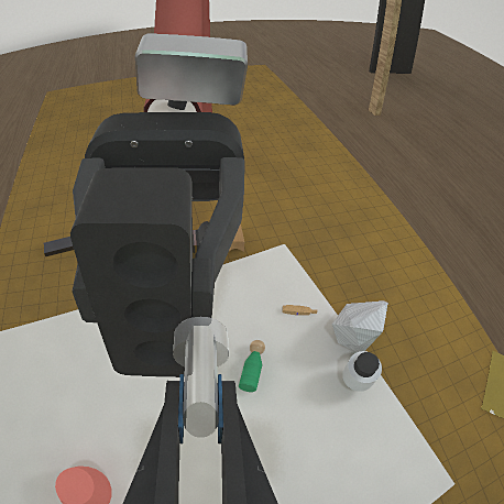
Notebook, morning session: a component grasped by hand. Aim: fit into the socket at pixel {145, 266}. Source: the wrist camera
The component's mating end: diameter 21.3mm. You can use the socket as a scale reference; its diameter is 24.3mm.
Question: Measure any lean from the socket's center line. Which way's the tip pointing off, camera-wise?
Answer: Away from the camera.
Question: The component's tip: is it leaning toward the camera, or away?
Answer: away
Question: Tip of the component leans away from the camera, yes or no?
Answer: Yes
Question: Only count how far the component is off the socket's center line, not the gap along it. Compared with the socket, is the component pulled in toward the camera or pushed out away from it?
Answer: Pushed out
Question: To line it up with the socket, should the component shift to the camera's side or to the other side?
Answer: the camera's side
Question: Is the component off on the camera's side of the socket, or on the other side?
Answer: the other side
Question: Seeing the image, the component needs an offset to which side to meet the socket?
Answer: The left
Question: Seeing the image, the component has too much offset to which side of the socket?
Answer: The right
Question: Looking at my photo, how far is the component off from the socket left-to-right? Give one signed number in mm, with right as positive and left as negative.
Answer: +23 mm
